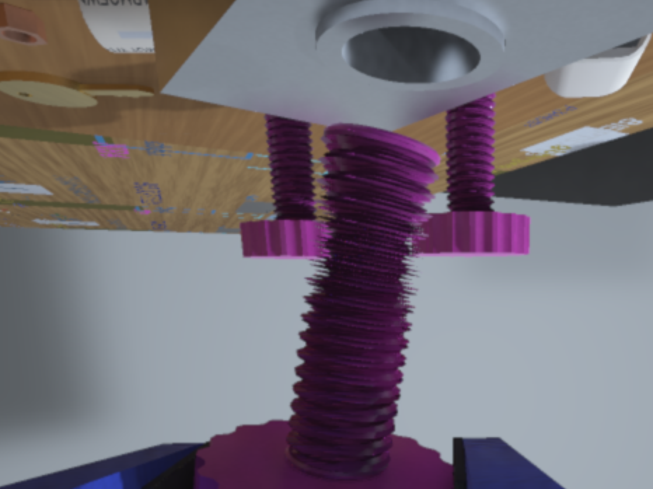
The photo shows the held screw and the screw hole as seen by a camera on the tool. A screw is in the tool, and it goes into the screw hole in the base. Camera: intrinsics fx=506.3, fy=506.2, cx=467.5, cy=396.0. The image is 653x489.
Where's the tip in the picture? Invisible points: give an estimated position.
(383, 142)
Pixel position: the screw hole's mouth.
(412, 58)
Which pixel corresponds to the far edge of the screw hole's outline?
(411, 83)
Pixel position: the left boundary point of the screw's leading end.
(328, 129)
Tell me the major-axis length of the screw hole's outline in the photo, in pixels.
139 px
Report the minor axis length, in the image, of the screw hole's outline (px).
57 px
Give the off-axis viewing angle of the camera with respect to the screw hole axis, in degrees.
70°
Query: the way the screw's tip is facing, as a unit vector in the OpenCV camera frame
[0.19, -0.95, -0.23]
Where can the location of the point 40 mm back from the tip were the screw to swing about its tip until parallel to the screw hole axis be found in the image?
(395, 431)
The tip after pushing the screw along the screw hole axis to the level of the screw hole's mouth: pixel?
(381, 69)
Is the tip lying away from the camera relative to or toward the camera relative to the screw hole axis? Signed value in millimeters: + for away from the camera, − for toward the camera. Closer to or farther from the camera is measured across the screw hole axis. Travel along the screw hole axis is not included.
3.9
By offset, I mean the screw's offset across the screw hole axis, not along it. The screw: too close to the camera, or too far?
Too far
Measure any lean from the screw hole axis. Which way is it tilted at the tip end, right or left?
right
